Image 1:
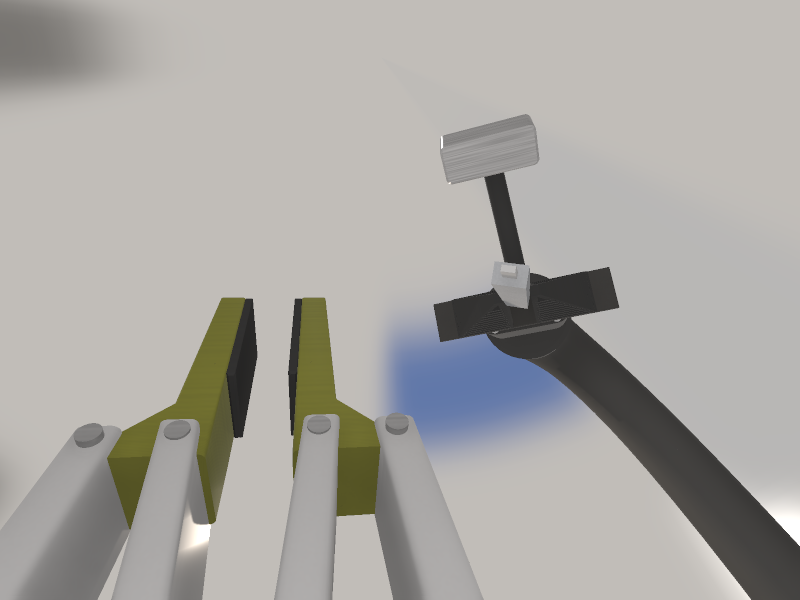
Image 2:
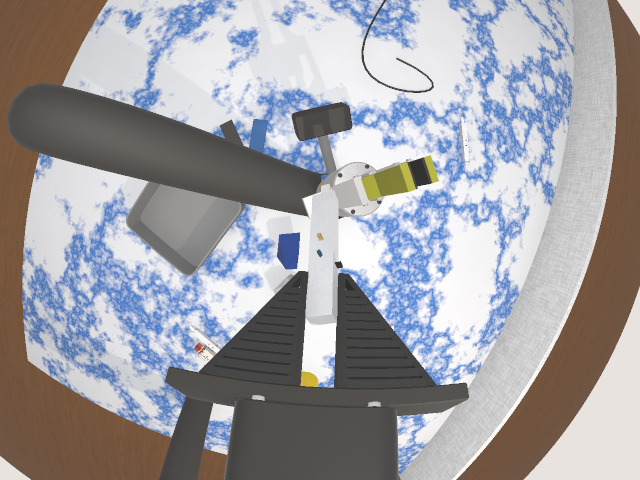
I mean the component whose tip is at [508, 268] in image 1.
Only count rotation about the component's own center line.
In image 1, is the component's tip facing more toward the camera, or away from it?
Toward
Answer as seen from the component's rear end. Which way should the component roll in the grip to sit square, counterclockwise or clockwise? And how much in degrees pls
Clockwise, 20°
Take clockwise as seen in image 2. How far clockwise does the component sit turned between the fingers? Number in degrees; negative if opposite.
-20
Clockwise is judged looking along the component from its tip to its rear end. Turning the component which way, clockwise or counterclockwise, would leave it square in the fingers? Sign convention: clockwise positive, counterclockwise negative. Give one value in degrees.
-20
